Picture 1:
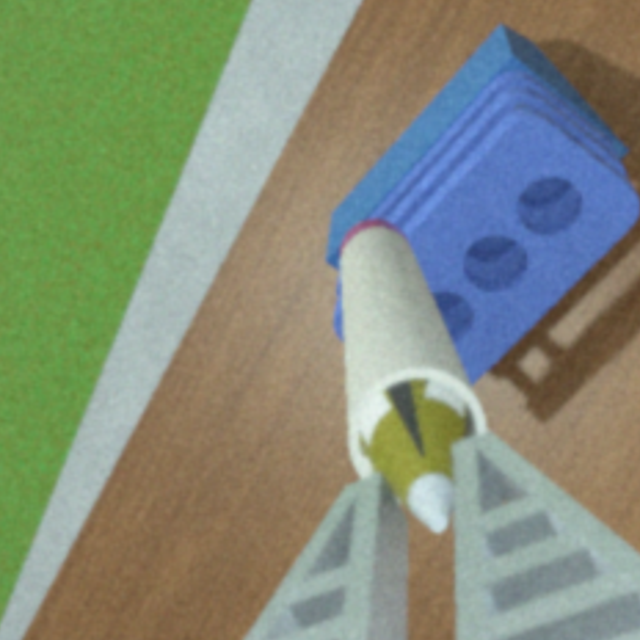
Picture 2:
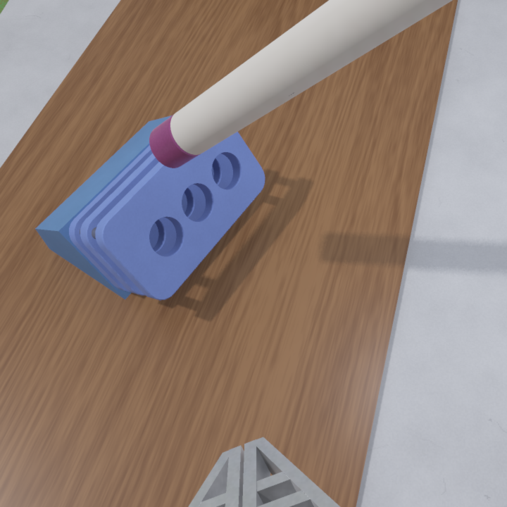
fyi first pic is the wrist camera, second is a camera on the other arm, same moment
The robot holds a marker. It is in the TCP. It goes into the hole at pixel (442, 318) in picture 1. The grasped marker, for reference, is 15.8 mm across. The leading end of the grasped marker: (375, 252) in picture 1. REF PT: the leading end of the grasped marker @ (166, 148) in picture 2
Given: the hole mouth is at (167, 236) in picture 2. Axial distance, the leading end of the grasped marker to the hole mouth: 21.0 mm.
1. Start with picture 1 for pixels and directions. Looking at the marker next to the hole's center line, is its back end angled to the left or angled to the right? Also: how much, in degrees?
right, 4°

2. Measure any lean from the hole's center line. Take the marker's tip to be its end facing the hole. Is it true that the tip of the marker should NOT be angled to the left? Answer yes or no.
yes

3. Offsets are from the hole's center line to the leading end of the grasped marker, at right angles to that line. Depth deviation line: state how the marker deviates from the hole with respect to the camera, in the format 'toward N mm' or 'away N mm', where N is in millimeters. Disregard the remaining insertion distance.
toward 31 mm

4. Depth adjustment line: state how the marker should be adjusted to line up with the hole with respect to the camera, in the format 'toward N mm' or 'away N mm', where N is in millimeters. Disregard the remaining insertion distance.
away 31 mm

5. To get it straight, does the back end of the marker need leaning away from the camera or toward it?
Away from the camera

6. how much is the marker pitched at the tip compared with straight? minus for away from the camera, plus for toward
-19°
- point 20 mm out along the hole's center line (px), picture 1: (445, 365)
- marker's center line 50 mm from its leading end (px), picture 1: (387, 304)
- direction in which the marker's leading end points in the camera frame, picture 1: [-0.10, -0.03, 0.99]
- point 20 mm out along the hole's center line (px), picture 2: (194, 239)
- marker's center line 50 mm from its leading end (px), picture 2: (264, 82)
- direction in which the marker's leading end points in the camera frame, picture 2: [-0.68, 0.25, 0.69]
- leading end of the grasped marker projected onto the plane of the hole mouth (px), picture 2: (139, 152)
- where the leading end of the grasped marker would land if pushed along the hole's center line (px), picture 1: (377, 210)

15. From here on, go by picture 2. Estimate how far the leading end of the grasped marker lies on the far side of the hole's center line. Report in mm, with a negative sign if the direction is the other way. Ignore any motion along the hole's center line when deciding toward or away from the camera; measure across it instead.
-11
